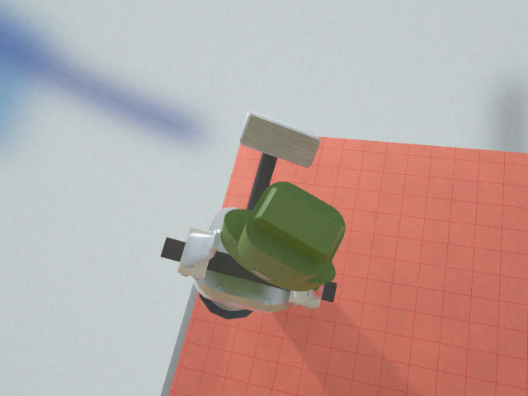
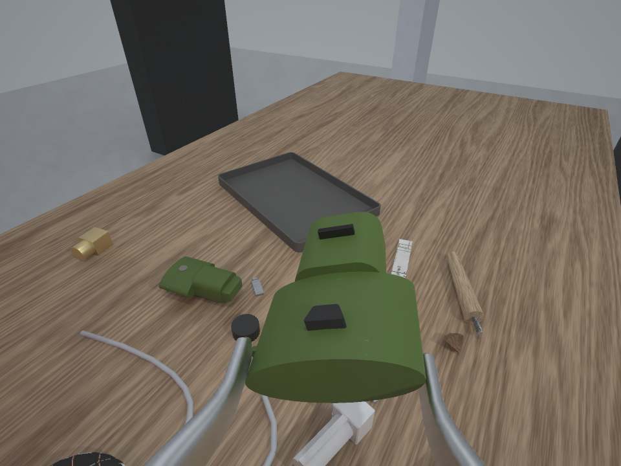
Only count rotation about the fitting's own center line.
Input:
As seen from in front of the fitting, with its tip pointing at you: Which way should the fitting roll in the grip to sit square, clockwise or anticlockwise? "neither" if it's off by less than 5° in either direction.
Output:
Anticlockwise
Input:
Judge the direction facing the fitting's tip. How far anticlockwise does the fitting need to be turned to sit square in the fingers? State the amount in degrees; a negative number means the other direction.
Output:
16
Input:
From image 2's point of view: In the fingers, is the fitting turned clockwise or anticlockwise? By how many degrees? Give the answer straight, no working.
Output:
16° anticlockwise
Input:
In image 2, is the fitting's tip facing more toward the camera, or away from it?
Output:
Away
